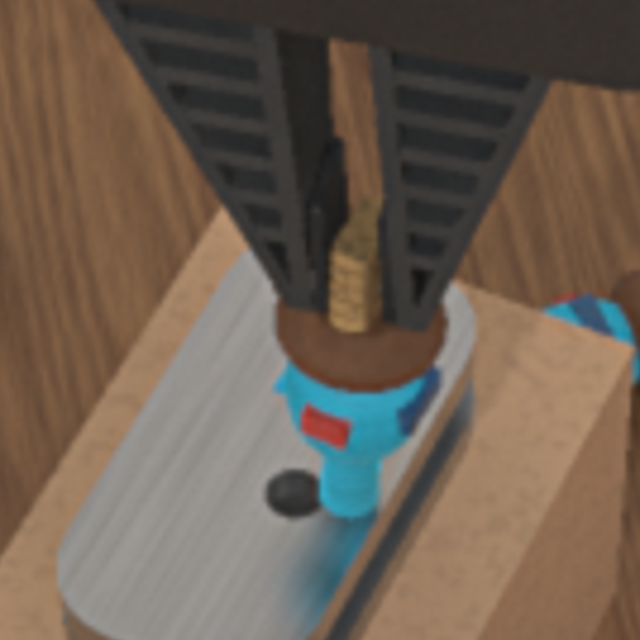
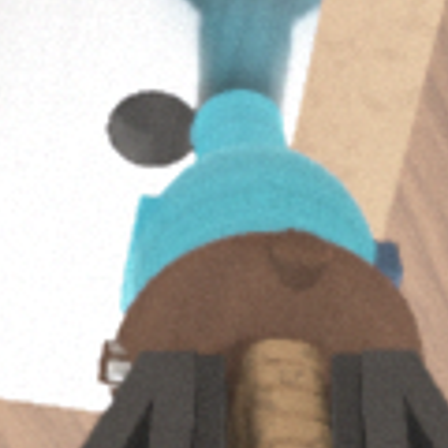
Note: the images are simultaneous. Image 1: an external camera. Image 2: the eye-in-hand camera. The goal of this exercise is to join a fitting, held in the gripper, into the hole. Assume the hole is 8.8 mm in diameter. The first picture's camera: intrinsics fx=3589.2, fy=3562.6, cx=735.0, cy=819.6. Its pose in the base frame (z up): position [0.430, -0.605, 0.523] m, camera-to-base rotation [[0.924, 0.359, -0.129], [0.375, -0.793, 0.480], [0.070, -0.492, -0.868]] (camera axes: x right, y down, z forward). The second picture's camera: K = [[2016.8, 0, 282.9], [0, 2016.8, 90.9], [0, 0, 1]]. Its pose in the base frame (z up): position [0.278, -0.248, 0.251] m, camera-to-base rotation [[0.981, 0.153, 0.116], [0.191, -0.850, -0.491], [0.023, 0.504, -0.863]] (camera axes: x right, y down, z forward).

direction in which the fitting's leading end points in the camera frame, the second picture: [-0.07, -0.45, 0.89]
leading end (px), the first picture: (349, 495)
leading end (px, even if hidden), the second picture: (238, 129)
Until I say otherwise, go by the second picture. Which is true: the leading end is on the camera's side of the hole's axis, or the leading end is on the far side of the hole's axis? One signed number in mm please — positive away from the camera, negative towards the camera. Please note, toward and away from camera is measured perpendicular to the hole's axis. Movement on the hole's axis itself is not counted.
-1.0
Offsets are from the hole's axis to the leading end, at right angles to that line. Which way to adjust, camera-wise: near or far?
Far.
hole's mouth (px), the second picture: (153, 129)
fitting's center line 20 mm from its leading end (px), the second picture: (251, 243)
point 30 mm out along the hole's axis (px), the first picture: (287, 369)
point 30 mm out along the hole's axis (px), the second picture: (140, 329)
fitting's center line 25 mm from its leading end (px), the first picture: (356, 385)
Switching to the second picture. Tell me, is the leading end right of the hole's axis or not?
yes
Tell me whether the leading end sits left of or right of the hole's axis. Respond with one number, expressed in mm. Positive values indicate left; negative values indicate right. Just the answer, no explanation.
-7.8
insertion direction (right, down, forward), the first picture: [-0.07, 0.49, 0.87]
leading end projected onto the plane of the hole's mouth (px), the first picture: (349, 500)
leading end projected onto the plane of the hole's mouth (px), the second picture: (238, 122)
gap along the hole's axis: 1.2 mm
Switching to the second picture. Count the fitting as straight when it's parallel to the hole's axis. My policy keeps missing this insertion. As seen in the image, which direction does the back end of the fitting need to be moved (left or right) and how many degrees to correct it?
Left, 3 degrees
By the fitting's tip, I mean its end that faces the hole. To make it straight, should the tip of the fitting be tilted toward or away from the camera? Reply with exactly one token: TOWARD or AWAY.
TOWARD
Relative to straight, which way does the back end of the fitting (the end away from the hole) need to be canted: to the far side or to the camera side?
Far side
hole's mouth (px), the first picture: (295, 493)
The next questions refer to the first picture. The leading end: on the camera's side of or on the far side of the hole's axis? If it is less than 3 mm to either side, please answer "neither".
neither
